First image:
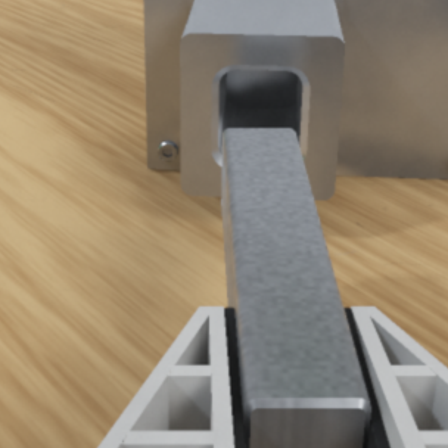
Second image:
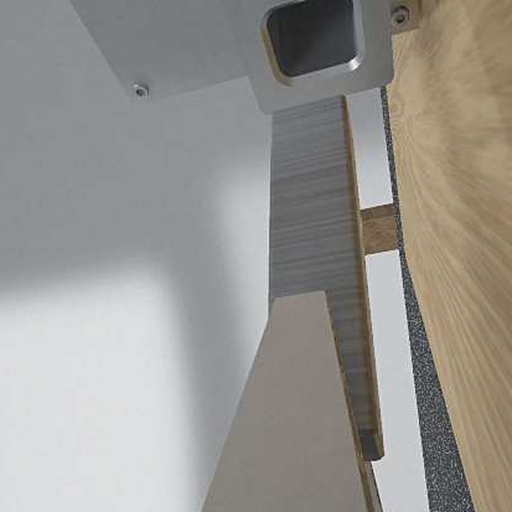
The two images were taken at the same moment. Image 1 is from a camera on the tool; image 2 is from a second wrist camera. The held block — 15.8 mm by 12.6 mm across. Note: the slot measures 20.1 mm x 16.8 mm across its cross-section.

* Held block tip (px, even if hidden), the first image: [257, 168]
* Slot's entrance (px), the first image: [259, 119]
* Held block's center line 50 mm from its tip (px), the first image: [284, 335]
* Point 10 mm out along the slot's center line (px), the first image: [258, 138]
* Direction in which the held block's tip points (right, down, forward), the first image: [0.00, -0.40, 0.92]
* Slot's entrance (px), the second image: [314, 41]
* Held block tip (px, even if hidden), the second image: [313, 127]
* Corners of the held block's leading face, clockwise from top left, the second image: [273, 112], [342, 94], [350, 142], [287, 156]
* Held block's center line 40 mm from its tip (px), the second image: [319, 275]
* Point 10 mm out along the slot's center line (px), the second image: [316, 70]
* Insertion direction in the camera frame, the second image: [-0.02, -0.92, 0.39]
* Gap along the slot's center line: 28 mm
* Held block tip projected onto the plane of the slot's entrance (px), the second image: [307, 42]
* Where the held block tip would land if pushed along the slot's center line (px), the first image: [260, 112]

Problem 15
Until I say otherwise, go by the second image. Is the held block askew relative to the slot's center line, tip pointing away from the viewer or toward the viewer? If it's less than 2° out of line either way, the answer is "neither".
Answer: Away

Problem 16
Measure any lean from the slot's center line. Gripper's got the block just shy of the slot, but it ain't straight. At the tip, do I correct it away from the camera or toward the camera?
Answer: Toward

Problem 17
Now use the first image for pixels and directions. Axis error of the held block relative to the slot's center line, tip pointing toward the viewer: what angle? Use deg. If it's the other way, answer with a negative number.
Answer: 0
